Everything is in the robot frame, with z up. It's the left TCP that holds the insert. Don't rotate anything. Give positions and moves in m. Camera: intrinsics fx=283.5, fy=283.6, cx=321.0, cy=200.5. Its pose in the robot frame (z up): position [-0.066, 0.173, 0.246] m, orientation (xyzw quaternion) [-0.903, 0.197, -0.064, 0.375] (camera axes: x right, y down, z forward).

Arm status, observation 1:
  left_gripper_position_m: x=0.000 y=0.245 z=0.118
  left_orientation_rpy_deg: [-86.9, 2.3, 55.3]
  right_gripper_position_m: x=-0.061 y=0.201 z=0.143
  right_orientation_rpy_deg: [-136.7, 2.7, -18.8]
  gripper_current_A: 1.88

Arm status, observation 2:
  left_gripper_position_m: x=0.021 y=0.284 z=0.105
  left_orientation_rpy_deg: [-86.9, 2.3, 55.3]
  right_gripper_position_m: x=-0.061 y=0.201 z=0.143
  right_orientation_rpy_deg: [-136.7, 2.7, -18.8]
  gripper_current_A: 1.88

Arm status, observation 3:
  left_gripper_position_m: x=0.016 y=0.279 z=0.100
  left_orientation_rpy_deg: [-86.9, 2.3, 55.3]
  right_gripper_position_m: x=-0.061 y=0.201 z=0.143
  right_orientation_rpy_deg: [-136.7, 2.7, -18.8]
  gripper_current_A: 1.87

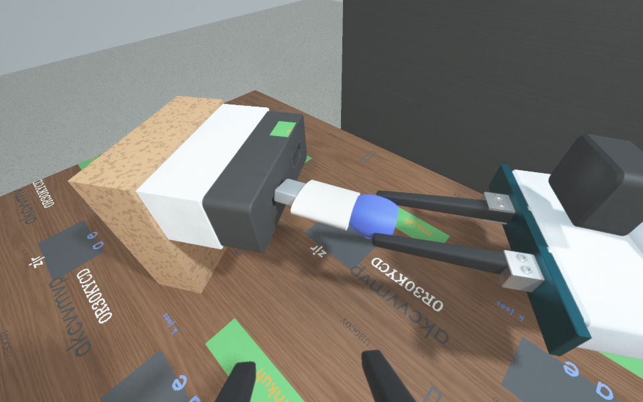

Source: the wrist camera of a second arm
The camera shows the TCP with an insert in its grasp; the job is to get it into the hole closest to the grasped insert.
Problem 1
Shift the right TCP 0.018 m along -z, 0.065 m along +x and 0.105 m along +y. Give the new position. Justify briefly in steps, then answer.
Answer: Now at x=-0.061 y=0.201 z=0.143
Move by x=0.065 y=0.105 z=-0.018
x: -0.061 + 0.065 = 0.004
y: 0.201 + 0.105 = 0.306
z: 0.143 - 0.018 = 0.125
Final answer: x=0.004 y=0.306 z=0.125
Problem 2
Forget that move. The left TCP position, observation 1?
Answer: x=0.000 y=0.245 z=0.118
